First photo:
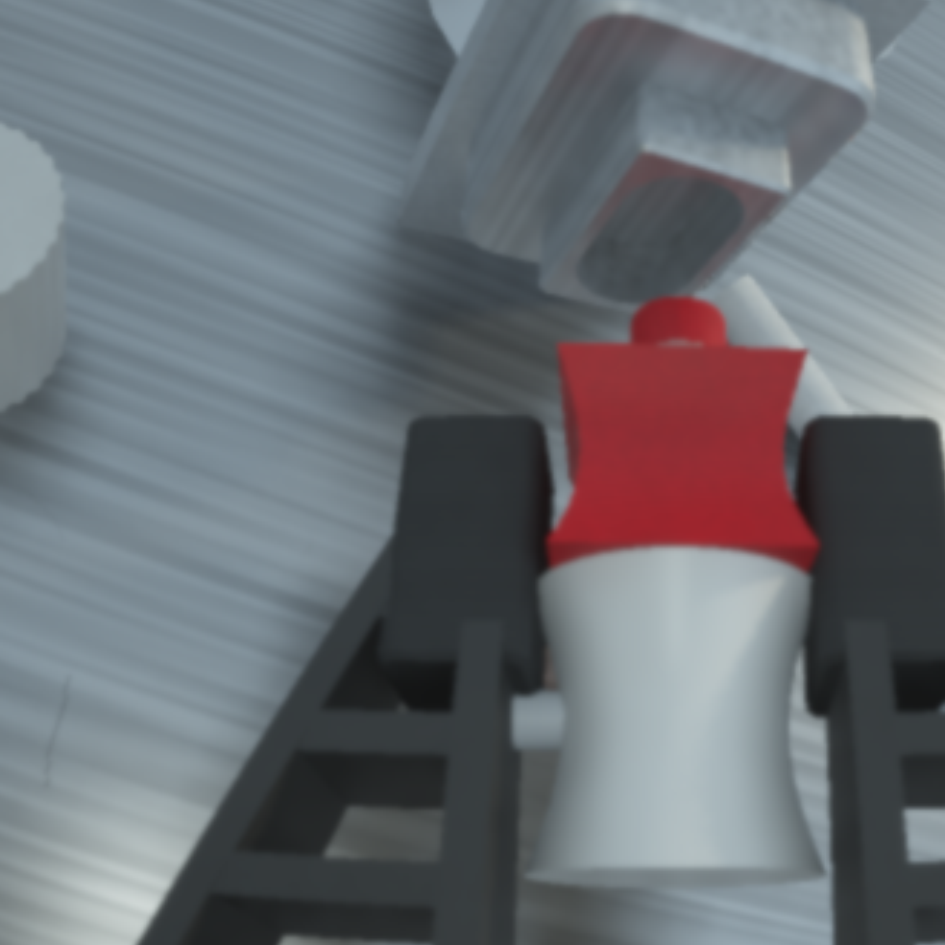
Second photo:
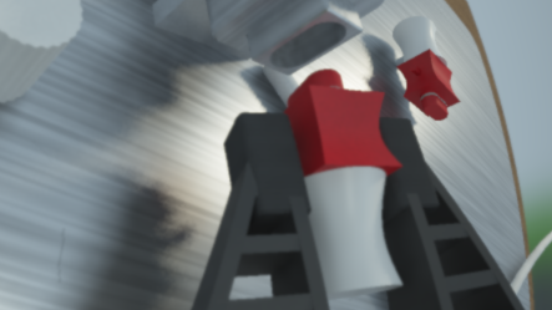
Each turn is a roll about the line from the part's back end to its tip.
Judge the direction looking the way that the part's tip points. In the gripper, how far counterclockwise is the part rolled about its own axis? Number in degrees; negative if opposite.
-3
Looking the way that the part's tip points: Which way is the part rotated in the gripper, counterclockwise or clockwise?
Clockwise
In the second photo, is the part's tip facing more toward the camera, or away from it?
Away
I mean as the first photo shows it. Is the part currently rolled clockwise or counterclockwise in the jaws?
Clockwise
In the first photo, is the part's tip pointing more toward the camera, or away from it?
Away
